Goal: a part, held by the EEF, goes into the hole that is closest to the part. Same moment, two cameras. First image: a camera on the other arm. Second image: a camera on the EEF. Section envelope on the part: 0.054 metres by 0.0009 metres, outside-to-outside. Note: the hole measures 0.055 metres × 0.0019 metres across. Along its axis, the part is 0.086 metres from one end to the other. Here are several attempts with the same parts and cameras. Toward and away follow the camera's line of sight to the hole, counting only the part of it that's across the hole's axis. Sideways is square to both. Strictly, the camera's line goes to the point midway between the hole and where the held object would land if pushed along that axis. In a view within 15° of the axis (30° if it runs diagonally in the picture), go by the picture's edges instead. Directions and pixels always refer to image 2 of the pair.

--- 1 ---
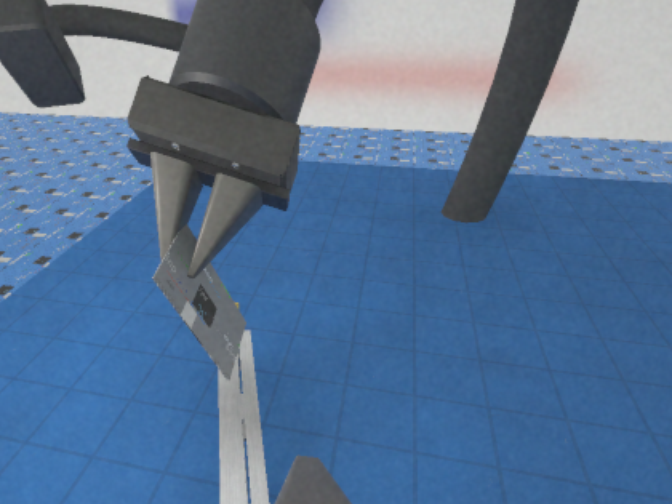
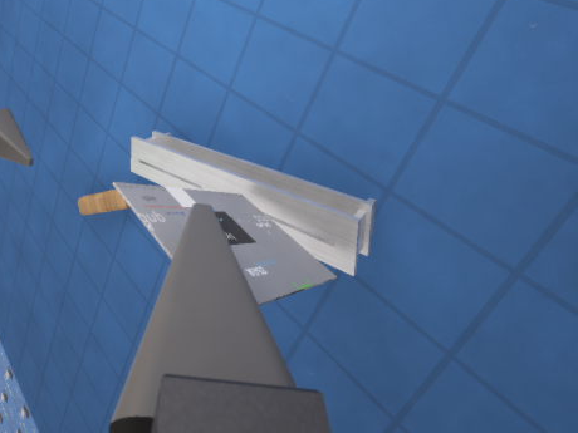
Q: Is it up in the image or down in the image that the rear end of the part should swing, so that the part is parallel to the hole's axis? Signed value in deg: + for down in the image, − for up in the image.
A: 14
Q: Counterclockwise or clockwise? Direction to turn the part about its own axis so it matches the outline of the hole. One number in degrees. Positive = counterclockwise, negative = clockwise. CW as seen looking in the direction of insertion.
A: 17
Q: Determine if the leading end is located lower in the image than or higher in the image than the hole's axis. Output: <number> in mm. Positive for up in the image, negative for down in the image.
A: -5.0
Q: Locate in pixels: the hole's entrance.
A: [277, 220]

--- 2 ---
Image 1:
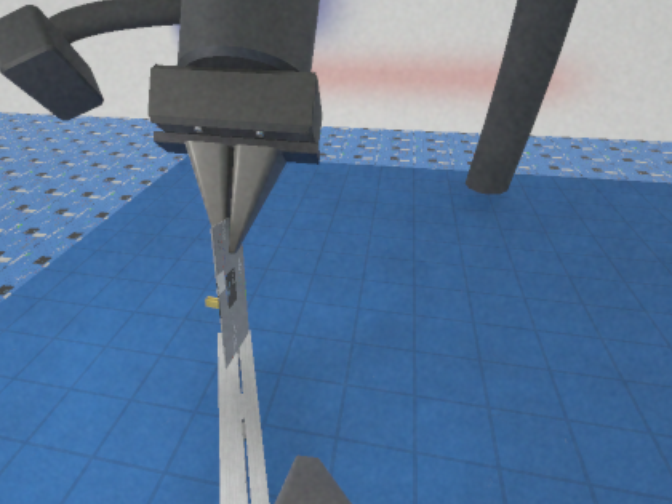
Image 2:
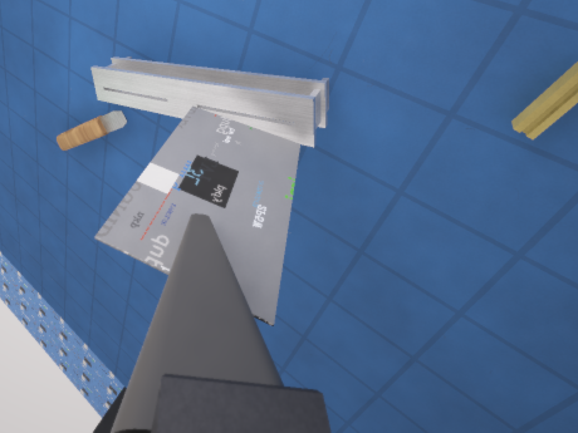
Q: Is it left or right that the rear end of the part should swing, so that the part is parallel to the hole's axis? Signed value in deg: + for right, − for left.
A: -11
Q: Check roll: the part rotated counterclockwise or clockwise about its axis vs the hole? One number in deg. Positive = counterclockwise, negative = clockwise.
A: -18
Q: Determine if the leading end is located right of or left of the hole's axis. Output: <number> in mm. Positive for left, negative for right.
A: -4.2
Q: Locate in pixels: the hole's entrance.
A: [241, 114]

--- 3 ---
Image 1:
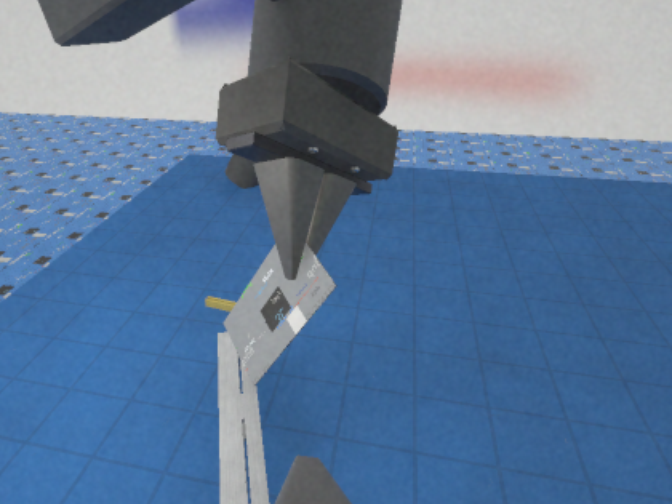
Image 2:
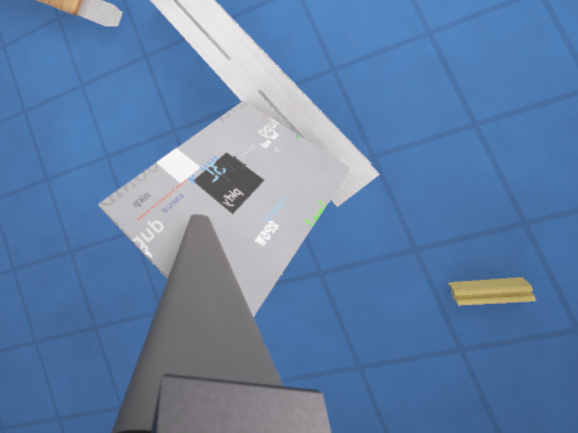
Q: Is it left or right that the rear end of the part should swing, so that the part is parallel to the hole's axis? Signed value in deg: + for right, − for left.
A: 25
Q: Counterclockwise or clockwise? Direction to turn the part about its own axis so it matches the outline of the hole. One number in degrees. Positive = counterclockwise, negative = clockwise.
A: -22
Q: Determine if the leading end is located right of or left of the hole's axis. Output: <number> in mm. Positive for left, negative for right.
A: 2.5
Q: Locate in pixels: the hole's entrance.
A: [298, 133]

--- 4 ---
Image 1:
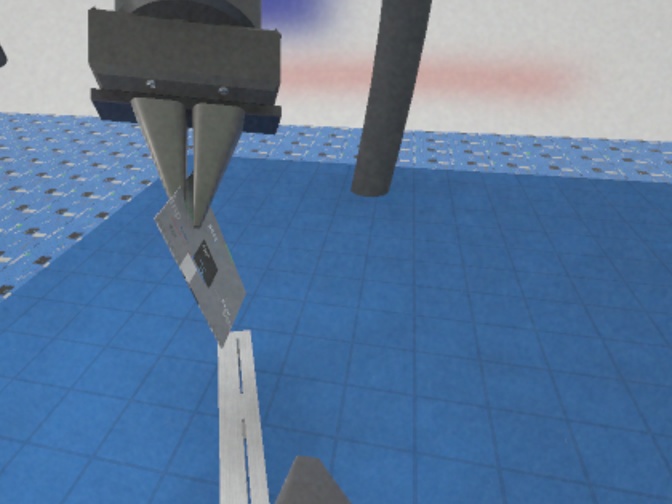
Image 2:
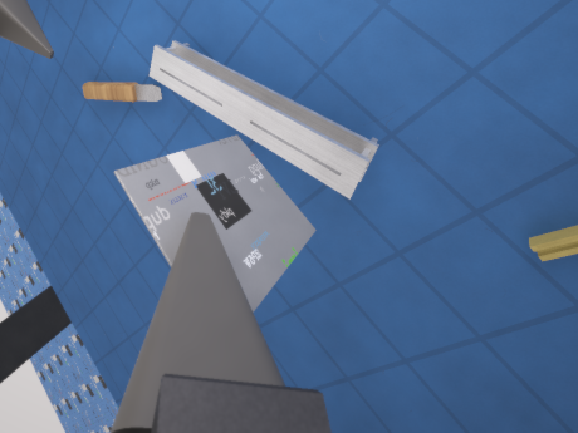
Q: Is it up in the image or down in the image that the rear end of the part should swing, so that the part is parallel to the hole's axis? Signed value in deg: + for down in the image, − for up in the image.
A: 5
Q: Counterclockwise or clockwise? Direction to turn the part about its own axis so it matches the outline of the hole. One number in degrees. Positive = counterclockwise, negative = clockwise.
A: 20
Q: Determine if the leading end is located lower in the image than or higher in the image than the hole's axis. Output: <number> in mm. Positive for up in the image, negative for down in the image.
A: -5.4
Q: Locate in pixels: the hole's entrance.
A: [292, 146]

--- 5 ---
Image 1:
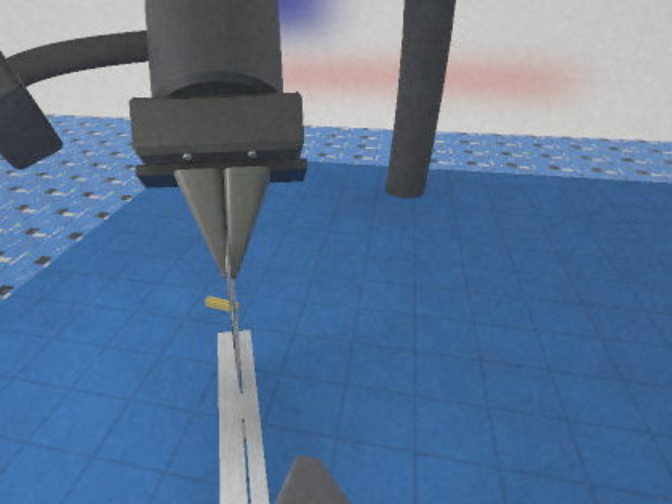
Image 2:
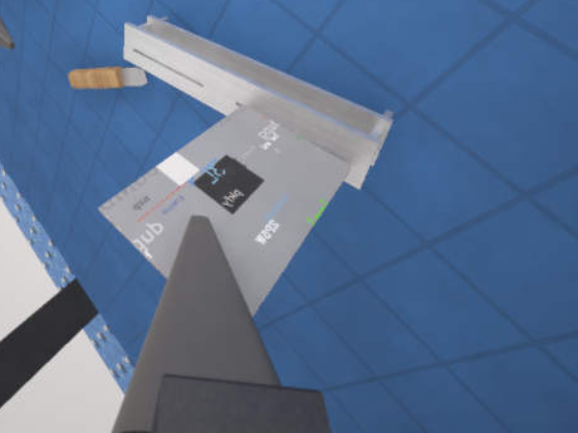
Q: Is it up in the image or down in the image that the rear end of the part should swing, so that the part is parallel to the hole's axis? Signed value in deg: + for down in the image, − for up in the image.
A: 0
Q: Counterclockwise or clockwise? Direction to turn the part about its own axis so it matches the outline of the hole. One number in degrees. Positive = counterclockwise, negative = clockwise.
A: 2
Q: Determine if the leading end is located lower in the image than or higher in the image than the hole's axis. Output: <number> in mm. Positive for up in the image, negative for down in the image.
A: -3.3
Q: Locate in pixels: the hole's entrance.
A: [285, 129]

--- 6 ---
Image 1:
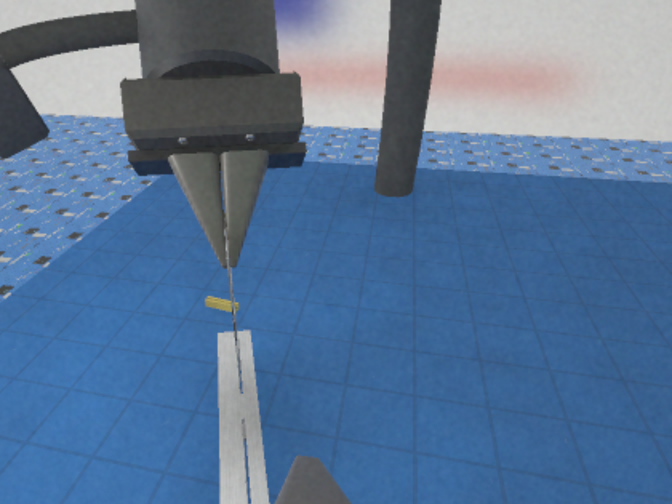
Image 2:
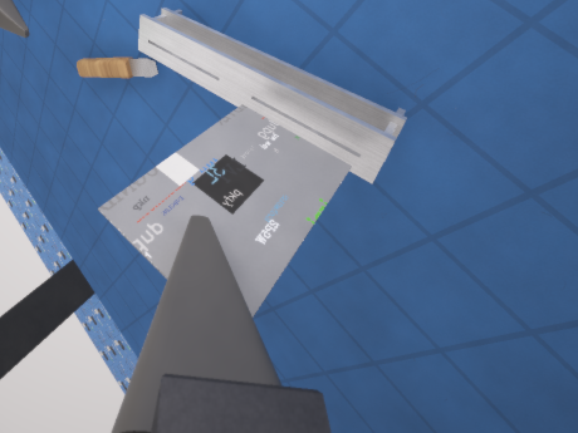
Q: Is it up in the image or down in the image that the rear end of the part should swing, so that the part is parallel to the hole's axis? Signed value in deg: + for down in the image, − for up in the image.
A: 0
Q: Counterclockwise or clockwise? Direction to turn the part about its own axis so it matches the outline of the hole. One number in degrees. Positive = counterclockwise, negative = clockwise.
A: 0
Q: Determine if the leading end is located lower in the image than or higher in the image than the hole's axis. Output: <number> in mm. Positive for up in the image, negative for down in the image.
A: 0.0
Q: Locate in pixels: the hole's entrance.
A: [301, 124]
